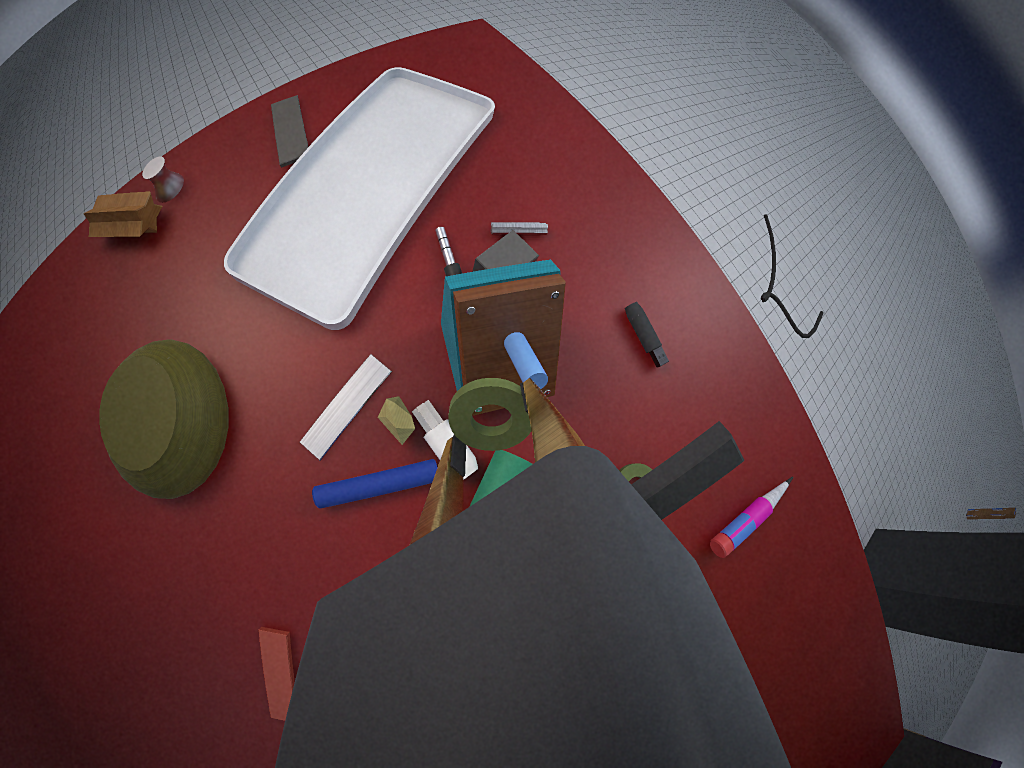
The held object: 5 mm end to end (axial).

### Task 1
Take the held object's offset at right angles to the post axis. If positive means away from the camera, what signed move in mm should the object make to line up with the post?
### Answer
+12 mm
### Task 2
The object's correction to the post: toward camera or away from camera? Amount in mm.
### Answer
Away from camera, 12 mm.
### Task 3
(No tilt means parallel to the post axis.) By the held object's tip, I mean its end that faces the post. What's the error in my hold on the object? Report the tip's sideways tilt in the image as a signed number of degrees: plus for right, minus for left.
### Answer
13°
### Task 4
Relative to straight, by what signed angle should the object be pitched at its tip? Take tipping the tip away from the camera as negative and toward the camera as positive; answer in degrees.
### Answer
+13°
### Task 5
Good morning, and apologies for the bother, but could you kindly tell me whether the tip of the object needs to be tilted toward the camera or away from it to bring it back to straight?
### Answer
Toward
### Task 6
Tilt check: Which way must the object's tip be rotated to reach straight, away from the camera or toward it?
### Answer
The tip must be rotated 13° toward the camera.
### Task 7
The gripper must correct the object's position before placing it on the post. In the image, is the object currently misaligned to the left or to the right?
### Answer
To the left
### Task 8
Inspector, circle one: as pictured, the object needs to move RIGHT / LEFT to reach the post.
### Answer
Right
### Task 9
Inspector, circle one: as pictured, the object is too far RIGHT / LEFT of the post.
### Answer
Left
